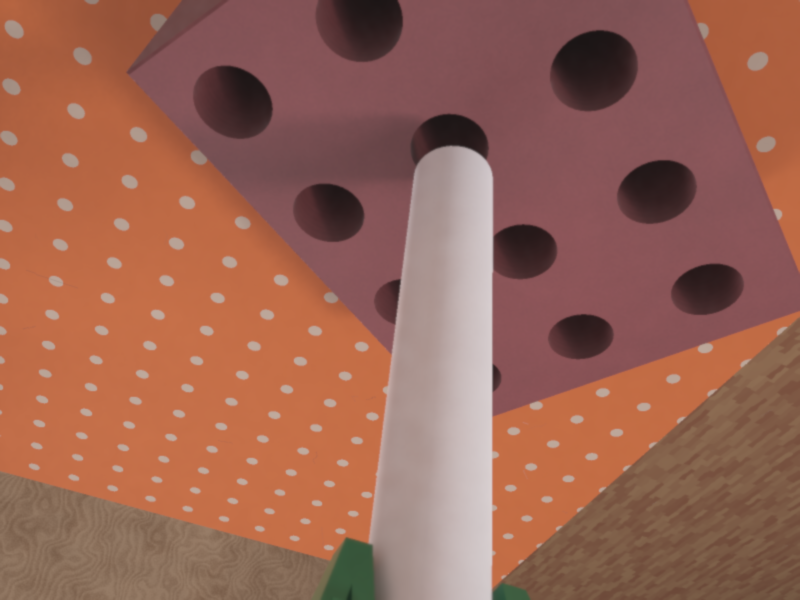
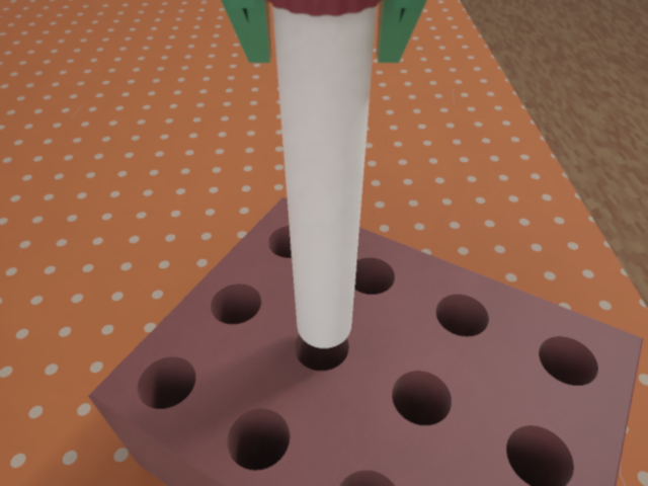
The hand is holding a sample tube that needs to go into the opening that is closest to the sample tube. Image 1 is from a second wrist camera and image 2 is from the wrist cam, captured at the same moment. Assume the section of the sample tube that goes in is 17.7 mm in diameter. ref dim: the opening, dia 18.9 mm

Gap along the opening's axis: 11.9 mm
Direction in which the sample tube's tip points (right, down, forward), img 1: [0.09, -0.72, 0.69]
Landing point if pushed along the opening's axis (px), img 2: (324, 345)
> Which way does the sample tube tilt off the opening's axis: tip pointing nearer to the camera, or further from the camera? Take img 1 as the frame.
Nearer
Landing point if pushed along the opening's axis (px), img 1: (454, 149)
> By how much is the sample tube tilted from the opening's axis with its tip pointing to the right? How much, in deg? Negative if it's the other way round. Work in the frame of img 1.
+1
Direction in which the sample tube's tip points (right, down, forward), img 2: [0.00, 0.65, 0.76]
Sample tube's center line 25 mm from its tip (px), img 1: (448, 249)
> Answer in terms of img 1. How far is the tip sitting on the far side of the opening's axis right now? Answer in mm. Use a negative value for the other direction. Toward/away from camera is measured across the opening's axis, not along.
-0.1
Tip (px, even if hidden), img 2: (324, 325)
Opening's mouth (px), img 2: (321, 346)
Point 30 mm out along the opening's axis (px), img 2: (320, 292)
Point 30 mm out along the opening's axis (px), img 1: (445, 224)
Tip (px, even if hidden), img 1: (453, 176)
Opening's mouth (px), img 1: (449, 149)
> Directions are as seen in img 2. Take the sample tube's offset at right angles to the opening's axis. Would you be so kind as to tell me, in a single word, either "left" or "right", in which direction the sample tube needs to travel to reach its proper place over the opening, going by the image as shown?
left
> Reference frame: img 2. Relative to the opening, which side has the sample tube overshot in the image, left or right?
Right
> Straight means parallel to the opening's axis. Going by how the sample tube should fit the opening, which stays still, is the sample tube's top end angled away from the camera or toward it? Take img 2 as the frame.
The top end is angled 3 degrees toward the camera.
